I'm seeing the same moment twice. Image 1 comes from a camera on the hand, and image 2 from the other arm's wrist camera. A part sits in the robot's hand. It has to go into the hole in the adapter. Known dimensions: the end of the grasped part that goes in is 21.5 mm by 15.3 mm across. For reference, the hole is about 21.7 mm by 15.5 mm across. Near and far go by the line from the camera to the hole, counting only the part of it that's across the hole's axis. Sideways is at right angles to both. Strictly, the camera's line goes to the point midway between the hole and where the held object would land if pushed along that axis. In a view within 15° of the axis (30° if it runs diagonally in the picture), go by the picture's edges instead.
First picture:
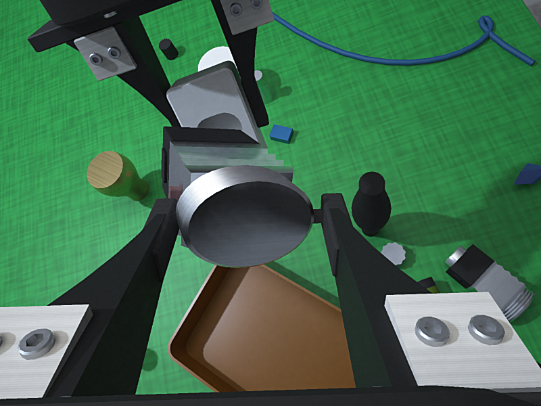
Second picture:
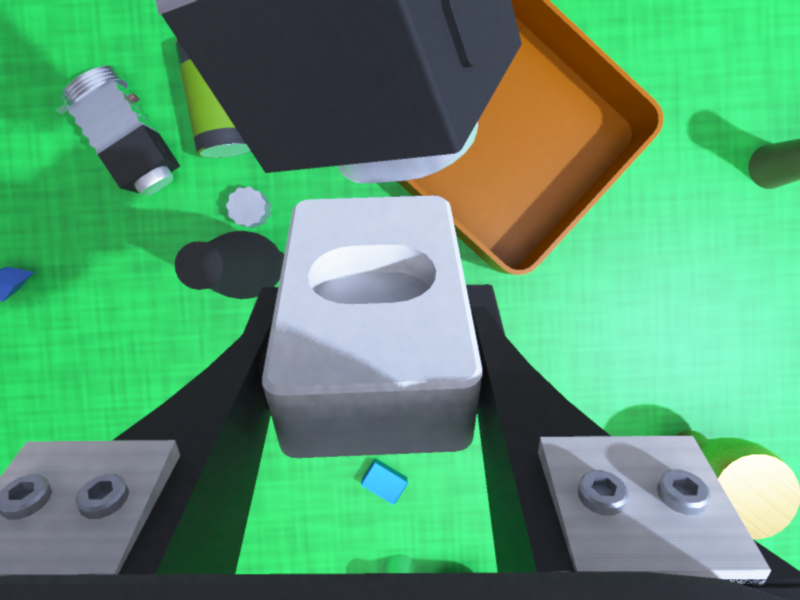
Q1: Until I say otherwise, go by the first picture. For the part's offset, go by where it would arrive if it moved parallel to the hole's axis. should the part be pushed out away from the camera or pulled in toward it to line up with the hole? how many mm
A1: pulled in toward the camera, 2.9 mm

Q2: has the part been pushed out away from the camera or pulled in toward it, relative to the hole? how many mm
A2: pushed out away from the camera, 2.9 mm

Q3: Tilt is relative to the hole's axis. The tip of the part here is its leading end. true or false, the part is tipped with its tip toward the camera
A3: false

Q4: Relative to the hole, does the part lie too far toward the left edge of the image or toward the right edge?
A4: It lies too far toward the left edge.

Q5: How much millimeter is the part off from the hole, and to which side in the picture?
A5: 5.4 mm to the left

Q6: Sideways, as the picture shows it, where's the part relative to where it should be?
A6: Too far left

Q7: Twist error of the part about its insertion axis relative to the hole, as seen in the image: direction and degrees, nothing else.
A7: clockwise 28°

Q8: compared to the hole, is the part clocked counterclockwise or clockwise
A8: clockwise

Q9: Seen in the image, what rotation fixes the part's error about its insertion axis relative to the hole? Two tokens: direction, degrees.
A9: anticlockwise 28

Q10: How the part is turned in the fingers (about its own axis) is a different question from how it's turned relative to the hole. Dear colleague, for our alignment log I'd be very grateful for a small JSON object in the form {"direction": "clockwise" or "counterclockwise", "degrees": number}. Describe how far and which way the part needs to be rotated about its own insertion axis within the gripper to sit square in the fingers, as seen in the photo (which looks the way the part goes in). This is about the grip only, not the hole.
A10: {"direction": "counterclockwise", "degrees": 9}

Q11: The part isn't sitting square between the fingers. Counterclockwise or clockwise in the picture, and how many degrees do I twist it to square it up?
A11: Counterclockwise, 9°

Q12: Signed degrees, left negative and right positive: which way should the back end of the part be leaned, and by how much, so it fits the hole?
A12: -16°
